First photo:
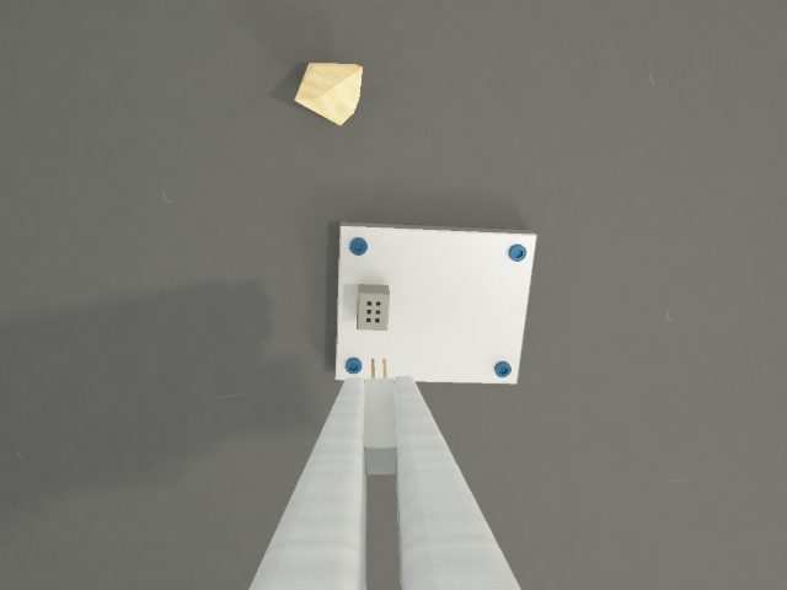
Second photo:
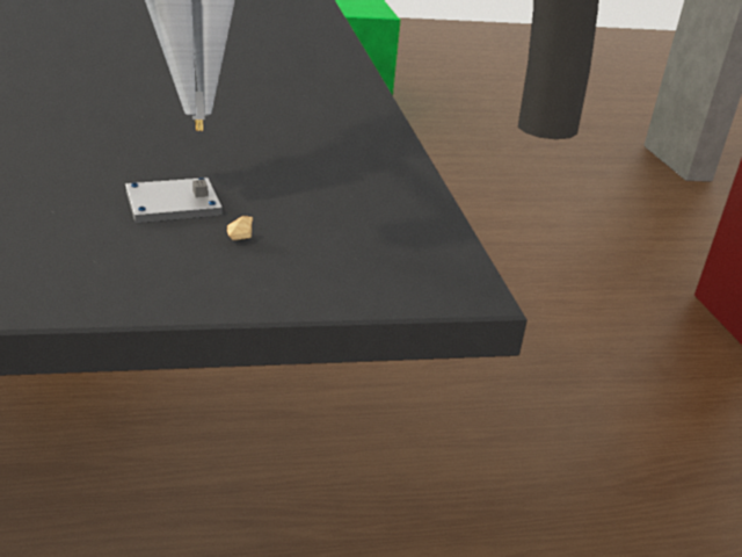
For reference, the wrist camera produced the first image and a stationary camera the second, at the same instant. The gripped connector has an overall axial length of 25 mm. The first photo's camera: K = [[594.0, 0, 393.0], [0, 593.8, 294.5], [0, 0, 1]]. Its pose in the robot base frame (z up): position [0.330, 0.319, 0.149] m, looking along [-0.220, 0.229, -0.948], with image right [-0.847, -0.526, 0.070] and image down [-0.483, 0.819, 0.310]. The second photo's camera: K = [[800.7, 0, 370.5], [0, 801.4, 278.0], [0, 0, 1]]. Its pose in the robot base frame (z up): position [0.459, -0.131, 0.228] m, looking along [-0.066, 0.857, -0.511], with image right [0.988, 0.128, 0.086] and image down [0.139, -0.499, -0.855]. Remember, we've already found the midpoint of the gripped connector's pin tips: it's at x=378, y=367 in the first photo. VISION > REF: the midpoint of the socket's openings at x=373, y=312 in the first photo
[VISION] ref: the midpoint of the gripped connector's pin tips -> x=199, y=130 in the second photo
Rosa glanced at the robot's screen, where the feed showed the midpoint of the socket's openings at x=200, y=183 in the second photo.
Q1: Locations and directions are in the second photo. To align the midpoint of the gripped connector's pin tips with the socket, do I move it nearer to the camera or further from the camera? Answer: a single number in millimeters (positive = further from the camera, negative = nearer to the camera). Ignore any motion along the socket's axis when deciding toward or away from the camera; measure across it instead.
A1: 0.6
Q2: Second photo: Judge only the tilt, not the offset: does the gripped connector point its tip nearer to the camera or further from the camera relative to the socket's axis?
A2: Nearer
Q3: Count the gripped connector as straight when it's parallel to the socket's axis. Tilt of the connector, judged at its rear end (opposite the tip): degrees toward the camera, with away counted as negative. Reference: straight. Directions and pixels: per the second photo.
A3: -19.0°
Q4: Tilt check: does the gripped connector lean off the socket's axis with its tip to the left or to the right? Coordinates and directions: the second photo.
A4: Right
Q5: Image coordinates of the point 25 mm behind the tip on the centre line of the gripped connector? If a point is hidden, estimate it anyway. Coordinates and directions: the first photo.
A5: x=380, y=460
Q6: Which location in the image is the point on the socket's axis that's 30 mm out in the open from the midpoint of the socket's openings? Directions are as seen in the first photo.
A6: x=378, y=354
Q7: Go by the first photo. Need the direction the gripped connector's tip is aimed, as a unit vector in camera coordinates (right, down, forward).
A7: [-0.03, -0.60, 0.80]
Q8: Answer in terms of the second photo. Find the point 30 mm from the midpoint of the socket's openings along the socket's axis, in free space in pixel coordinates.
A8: x=199, y=142
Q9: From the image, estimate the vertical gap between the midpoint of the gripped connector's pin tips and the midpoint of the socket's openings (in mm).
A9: 38.8 mm
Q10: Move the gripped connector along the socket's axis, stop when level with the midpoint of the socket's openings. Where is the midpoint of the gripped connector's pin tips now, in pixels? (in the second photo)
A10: x=200, y=183
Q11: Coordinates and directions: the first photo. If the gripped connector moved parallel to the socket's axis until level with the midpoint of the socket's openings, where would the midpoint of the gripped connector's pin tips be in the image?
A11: x=372, y=309
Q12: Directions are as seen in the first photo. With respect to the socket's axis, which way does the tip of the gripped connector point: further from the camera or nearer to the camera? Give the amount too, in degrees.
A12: Nearer, 18.9 degrees
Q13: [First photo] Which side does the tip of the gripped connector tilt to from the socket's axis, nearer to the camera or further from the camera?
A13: Nearer
